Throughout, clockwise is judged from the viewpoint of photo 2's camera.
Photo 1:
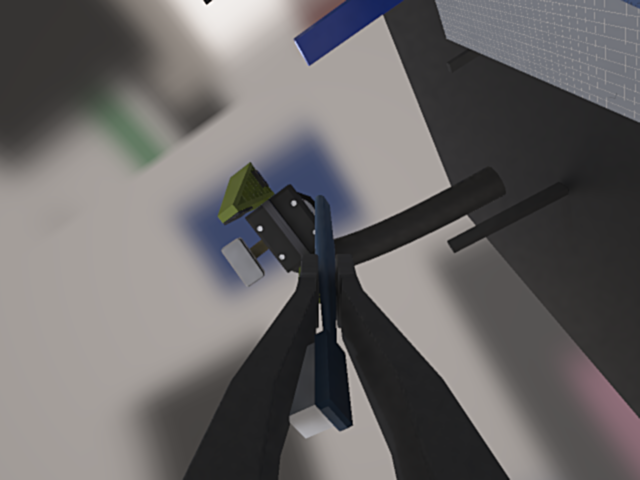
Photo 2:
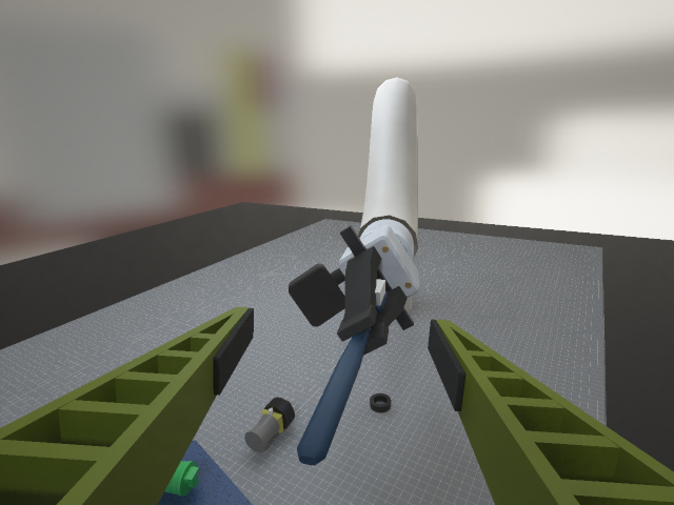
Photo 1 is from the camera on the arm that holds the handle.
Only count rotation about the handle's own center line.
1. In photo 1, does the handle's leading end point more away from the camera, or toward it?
Away
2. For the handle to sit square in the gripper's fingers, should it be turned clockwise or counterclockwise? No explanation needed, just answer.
Counterclockwise
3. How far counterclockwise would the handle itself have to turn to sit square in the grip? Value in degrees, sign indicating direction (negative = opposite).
32
